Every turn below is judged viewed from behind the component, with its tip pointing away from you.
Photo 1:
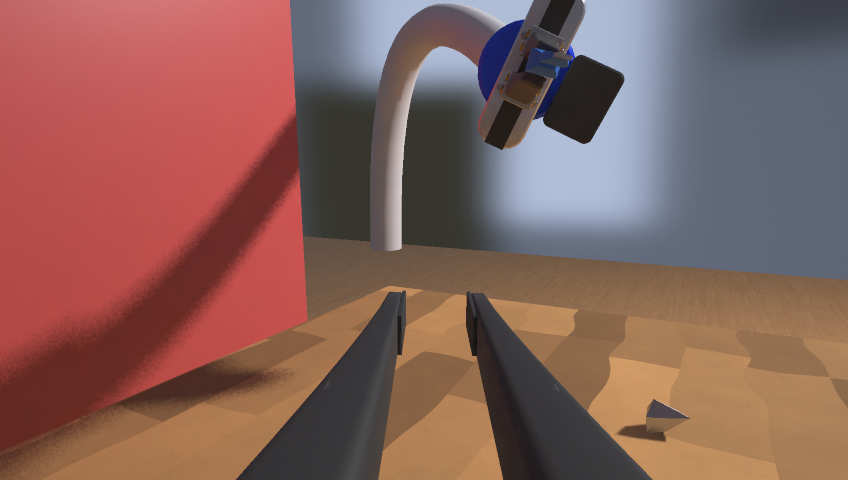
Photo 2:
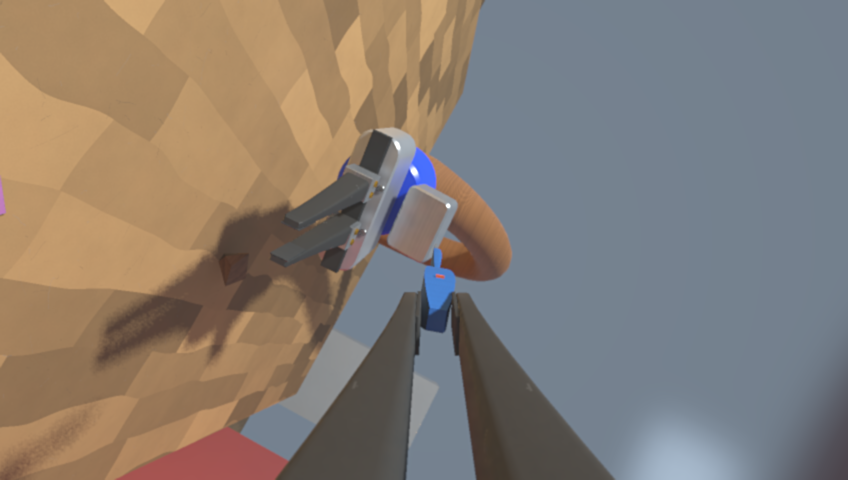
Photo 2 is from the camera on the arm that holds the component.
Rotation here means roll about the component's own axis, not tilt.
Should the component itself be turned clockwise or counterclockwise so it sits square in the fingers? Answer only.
Counterclockwise
